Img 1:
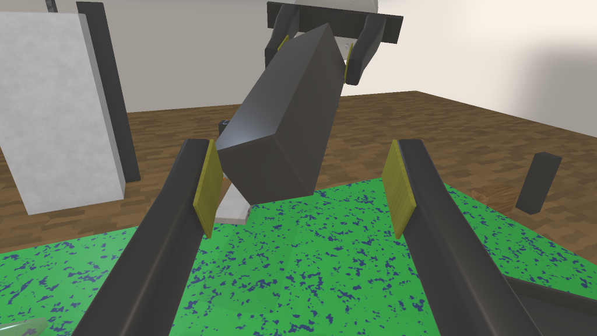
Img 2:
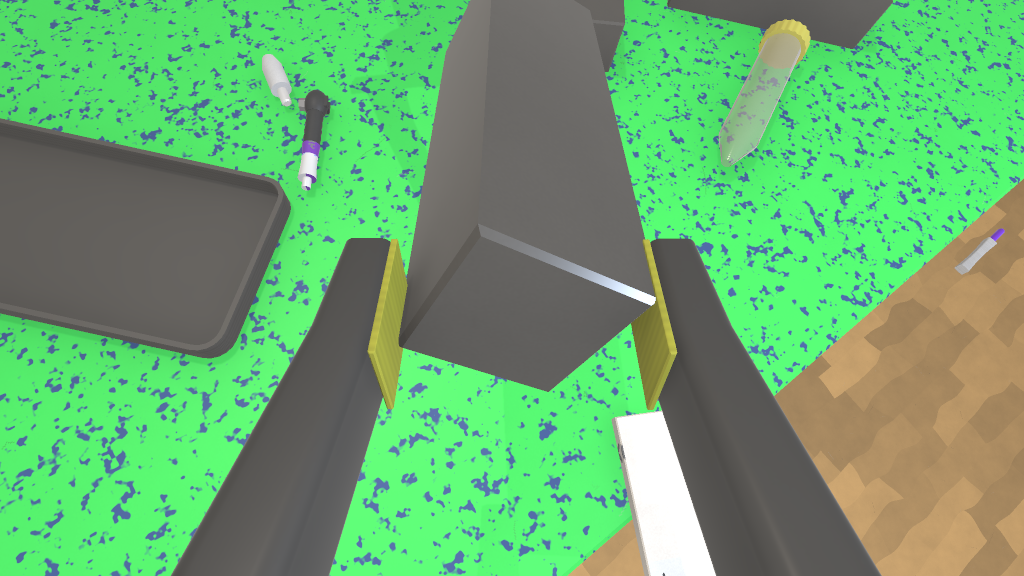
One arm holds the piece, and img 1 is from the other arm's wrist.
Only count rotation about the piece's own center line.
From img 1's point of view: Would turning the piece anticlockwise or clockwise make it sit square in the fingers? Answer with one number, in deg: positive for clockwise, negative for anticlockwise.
29

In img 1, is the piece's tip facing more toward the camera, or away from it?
Toward

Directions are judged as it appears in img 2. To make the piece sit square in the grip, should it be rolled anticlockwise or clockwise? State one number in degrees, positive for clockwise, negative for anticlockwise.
-29

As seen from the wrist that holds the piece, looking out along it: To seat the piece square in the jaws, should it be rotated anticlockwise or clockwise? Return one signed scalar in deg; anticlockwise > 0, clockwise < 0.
29

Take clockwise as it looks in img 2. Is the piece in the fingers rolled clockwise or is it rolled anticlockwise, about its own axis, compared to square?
Clockwise

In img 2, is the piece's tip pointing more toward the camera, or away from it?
Away
